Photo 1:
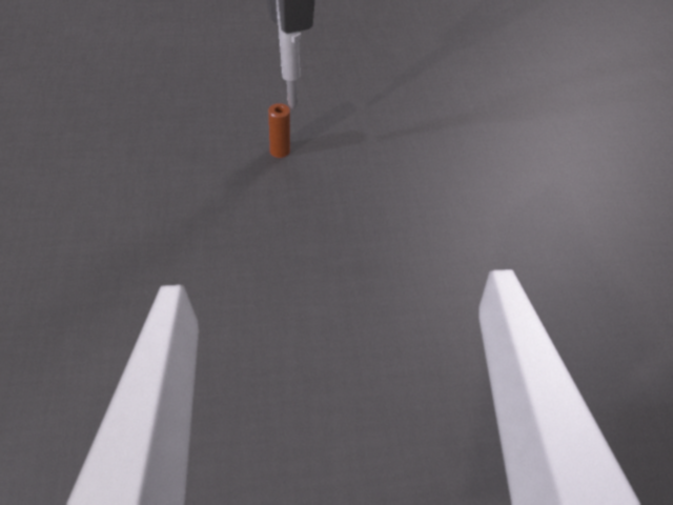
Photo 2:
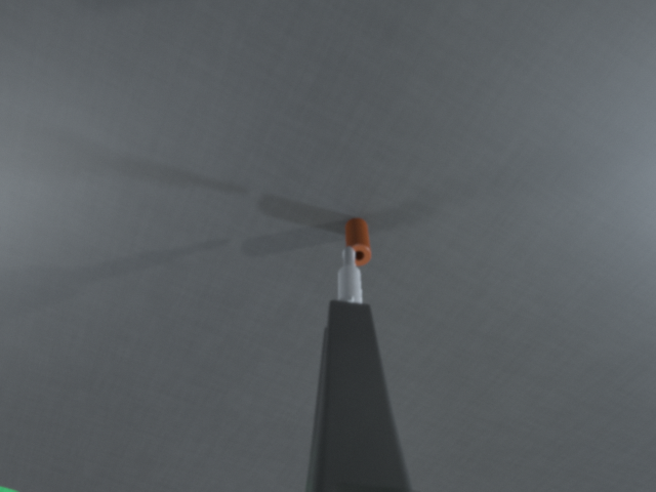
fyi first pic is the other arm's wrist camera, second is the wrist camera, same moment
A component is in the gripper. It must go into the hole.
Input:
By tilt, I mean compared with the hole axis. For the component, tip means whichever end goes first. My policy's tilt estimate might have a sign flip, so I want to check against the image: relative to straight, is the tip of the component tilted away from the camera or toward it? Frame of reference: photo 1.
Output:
The tip is tilted toward the camera.

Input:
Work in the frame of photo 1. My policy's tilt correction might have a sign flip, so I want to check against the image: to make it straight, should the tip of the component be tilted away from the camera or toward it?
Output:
The tip should be tilted away from the camera.

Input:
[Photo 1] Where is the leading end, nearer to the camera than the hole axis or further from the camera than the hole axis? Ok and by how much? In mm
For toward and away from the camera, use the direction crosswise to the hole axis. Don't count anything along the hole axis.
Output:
2.2 mm nearer

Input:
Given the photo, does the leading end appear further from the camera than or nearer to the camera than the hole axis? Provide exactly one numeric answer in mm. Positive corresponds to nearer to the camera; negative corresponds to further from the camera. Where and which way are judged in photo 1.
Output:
2.2

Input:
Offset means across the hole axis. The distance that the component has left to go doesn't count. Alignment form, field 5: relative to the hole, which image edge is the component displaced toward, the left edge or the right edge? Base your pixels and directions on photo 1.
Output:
Right edge

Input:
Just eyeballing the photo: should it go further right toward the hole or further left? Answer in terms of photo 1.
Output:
It should go further left.

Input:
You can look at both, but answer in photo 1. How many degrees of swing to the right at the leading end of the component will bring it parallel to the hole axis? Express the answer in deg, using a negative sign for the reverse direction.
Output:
-3

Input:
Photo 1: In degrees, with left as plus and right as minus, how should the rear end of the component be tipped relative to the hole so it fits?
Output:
-3°

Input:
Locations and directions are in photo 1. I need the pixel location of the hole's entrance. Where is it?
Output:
(279, 109)

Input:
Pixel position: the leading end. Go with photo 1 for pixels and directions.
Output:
(293, 107)

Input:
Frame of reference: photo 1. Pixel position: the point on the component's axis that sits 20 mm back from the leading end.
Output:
(290, 65)

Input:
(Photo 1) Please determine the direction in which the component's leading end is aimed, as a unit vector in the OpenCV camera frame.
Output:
[0.00, 0.70, 0.71]

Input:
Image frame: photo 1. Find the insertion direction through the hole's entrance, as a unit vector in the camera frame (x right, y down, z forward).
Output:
[-0.06, 0.63, 0.77]

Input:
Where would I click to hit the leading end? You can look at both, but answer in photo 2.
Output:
(348, 248)

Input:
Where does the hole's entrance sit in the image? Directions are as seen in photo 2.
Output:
(358, 255)

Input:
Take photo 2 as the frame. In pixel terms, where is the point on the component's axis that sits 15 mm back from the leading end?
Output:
(349, 273)

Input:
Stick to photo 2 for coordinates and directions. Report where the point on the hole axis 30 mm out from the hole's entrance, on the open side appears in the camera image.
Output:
(362, 301)

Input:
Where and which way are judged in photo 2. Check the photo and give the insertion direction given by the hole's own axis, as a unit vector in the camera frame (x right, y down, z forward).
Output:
[0.01, -0.49, 0.87]

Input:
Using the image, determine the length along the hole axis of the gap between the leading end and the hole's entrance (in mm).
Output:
2.9

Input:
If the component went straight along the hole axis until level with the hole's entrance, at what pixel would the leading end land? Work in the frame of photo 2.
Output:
(348, 244)

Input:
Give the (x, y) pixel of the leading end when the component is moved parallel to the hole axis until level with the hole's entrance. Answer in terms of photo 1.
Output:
(293, 112)

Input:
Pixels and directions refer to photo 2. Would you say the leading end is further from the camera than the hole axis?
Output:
no
